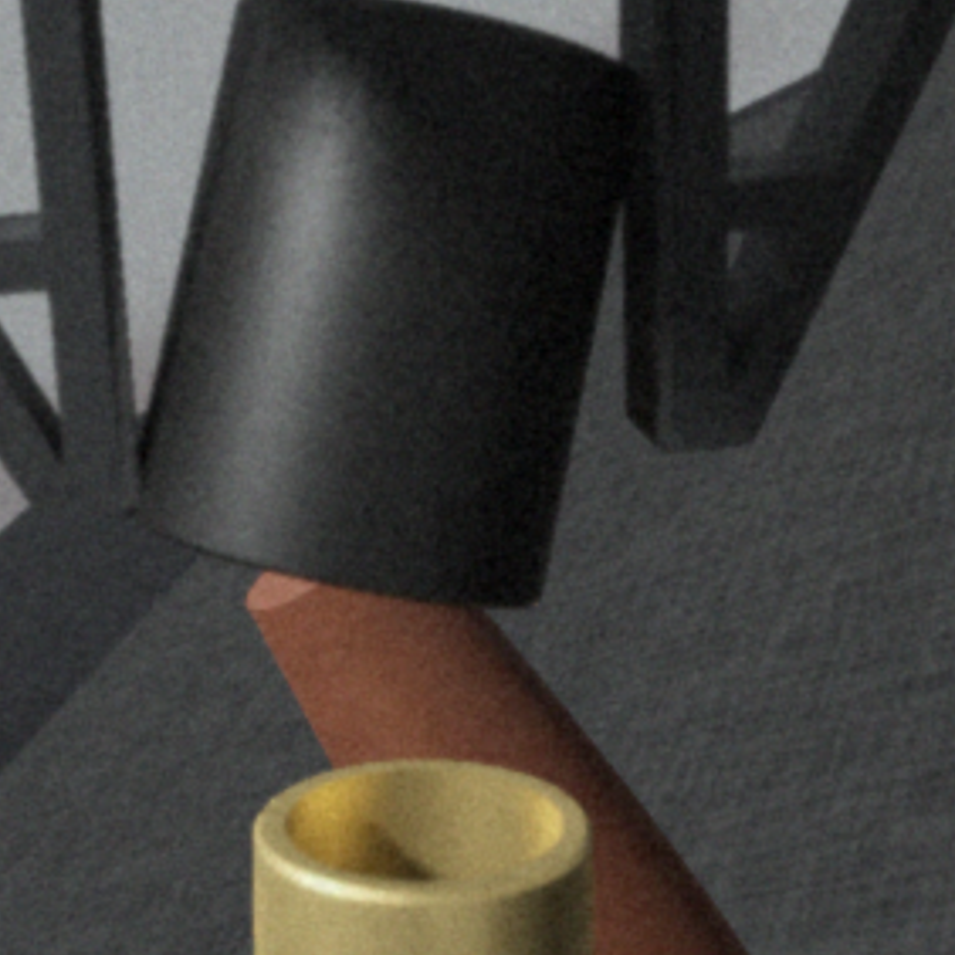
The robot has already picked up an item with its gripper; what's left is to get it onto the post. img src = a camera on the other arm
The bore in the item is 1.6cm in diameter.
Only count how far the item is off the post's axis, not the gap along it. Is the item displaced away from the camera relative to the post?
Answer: Yes
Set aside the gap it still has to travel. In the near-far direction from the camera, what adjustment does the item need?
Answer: Move it nearer the camera.
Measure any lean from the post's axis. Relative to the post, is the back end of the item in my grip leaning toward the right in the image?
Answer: Yes
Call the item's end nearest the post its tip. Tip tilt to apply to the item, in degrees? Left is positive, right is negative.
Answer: -13°
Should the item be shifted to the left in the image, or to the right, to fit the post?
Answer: It should be shifted to the right.
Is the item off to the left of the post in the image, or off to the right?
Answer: It's off to the left.
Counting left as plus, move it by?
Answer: -4.1 mm
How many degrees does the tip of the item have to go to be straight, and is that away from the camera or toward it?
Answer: 7°, away from the camera
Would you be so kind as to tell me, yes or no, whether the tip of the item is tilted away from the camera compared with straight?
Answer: No
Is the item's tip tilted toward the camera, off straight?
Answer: Yes.
